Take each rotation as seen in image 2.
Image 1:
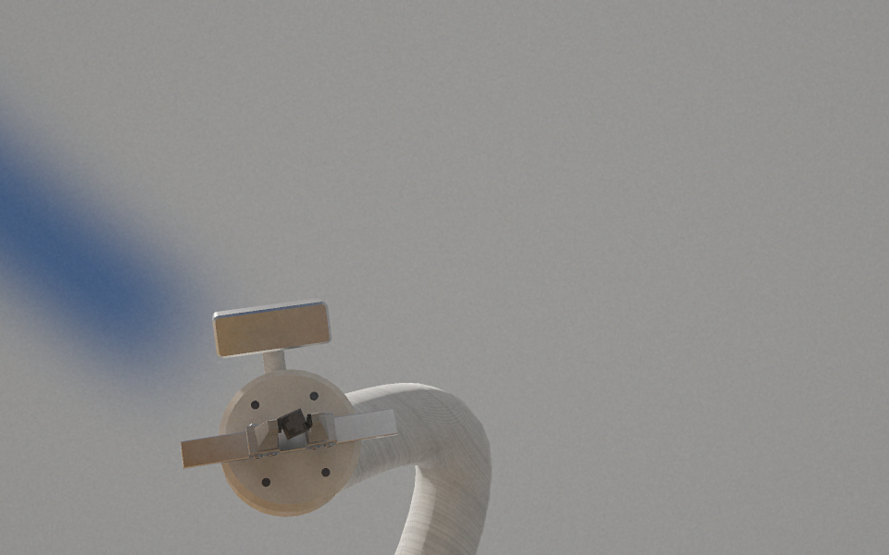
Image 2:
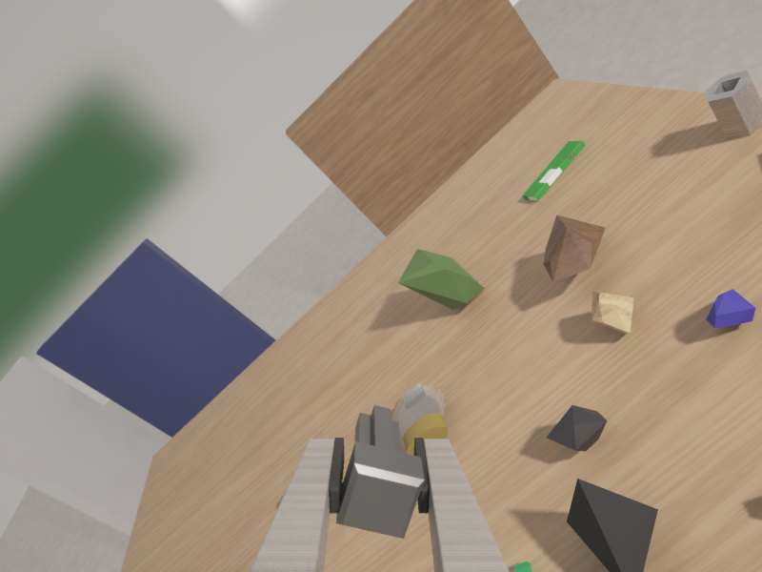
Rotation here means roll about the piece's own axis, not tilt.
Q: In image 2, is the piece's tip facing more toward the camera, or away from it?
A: away

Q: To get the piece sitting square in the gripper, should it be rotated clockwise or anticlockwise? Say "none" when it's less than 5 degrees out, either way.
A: anticlockwise
